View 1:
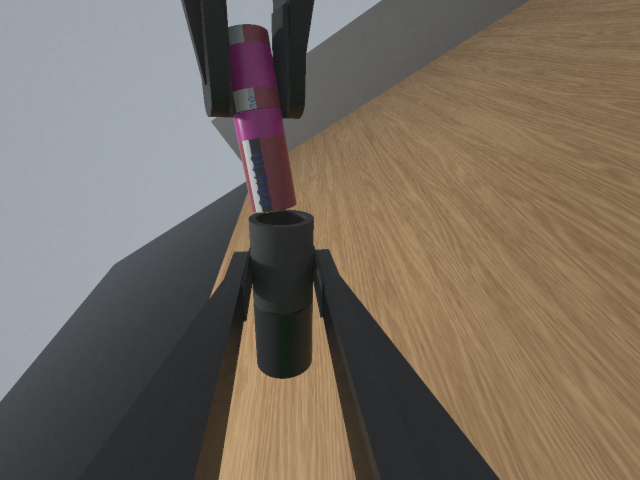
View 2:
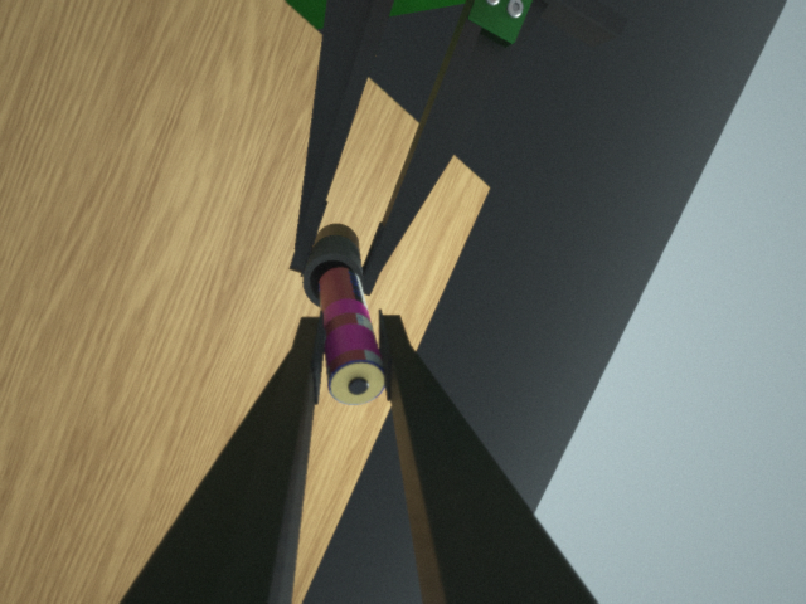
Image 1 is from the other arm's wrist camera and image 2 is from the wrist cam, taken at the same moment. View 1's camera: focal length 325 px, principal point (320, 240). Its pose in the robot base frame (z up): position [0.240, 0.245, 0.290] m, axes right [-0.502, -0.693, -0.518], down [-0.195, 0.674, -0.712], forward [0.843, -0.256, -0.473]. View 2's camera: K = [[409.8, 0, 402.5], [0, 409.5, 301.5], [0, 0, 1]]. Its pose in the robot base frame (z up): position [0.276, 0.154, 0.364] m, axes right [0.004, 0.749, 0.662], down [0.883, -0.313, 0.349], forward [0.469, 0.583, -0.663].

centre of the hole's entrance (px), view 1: (281, 217)
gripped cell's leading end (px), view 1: (274, 208)
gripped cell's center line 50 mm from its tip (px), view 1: (242, 33)
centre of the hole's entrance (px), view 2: (333, 282)
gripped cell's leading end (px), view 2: (339, 285)
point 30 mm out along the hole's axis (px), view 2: (329, 316)
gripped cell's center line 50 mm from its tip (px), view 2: (357, 384)
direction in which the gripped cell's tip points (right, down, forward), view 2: [-0.22, -0.51, 0.83]
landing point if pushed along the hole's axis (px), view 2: (339, 282)
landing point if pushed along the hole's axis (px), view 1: (275, 218)
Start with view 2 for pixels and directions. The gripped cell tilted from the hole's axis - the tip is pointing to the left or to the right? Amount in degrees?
left, 7°
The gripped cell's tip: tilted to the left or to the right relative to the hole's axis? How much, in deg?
left, 7°
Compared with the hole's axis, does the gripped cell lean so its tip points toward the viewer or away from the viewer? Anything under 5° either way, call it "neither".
toward
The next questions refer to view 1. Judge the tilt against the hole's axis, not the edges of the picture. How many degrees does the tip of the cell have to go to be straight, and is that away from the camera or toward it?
7°, away from the camera
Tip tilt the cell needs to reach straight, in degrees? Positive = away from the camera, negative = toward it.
+7°
